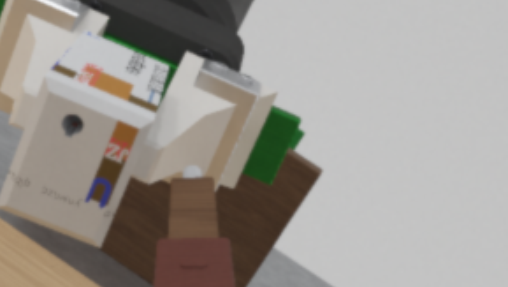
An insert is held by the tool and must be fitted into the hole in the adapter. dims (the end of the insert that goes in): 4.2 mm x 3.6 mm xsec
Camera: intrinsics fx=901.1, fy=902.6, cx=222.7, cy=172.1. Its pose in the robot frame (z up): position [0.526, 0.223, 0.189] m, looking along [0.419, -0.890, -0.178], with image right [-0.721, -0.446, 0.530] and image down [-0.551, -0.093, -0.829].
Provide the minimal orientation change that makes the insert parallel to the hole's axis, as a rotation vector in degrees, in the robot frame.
[0, 0, -2]
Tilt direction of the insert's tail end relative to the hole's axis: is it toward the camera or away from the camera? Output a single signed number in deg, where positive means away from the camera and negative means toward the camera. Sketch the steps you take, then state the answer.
If it were straight, the insert would be seen about 18° from end-on
It's seen about 19° from end-on
Its tail end leans 19 - 18 = 1° away from the camera, so its tip points toward the camera
Answer: 1
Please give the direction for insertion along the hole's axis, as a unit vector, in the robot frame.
[0.57, -0.82, 0.09]
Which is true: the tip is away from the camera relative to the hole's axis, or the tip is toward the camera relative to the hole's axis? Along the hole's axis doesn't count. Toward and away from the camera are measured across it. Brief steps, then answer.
Tip at [192, 173], hole at [72, 124]
Gap along the axis ≈ 1.9 mm
Pushed straight in, it lands at [192, 170]
Its miss has a component of 6.3 px away from the camera
Scale that way ≈ 4.99 px/mm
Offset = 6.3 / 4.99 = 1.3 mm
Answer: away
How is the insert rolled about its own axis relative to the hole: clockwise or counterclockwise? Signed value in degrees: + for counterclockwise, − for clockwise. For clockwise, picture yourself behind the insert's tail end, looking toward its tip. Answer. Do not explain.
24
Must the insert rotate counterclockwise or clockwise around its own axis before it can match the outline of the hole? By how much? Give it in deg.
clockwise, 24°
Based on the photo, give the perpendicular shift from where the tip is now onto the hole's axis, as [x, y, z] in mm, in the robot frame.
[20.0, 13.5, -4.3]
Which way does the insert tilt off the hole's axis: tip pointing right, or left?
left
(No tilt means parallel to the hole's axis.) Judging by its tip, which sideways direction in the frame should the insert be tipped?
Right
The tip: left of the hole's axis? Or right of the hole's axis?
right
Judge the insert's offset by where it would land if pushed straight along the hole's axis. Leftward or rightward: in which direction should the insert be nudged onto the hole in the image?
Leftward
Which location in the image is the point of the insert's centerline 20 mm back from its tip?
[193, 212]
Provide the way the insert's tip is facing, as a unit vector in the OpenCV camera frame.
[-0.04, -0.33, 0.94]
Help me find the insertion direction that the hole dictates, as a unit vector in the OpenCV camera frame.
[0.00, -0.31, 0.95]
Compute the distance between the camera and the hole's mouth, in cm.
17.4 cm
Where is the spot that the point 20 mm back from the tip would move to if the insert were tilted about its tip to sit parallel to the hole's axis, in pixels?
[188, 210]
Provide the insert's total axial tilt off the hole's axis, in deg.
2°
